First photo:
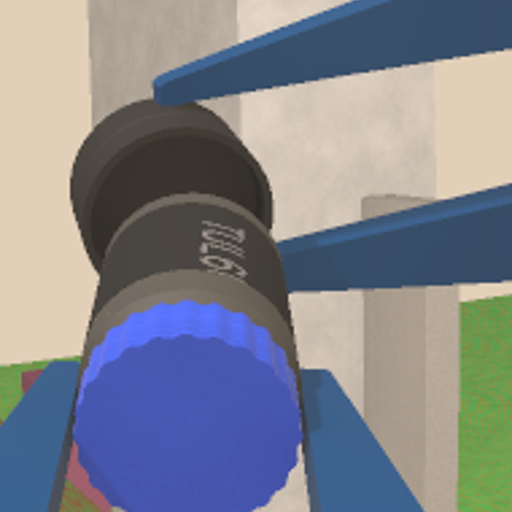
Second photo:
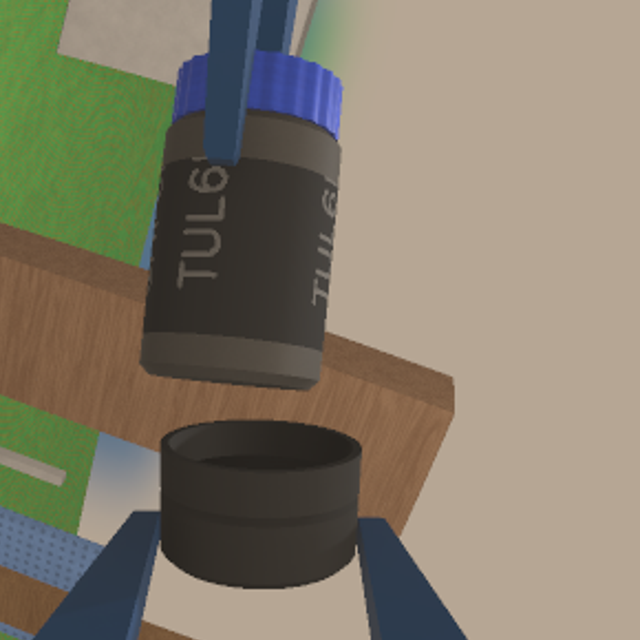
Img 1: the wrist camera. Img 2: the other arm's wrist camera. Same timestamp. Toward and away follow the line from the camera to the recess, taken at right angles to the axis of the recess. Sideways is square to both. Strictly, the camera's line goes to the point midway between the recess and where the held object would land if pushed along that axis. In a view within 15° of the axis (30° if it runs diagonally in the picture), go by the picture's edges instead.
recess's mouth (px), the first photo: [179, 220]
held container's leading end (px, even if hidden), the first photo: [193, 275]
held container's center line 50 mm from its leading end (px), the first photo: [188, 394]
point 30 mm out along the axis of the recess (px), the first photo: [212, 281]
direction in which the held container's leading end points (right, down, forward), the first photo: [-0.01, -0.36, 0.93]
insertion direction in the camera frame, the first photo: [-0.23, -0.39, 0.89]
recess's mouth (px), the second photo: [261, 443]
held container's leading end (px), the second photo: [228, 382]
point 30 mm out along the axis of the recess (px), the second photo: [265, 295]
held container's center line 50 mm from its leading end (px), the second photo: [253, 141]
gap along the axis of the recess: 12.3 mm
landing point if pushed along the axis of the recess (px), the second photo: [227, 441]
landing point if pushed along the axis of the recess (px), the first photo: [180, 251]

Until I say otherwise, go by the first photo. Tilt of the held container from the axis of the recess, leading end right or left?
right

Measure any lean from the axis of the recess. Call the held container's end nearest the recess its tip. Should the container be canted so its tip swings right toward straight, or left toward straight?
Left

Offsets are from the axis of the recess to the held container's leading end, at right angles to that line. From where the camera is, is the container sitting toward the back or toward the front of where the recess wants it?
back

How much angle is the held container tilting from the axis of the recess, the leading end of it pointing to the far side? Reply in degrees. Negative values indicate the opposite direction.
8

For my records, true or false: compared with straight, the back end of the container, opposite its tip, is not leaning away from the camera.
True
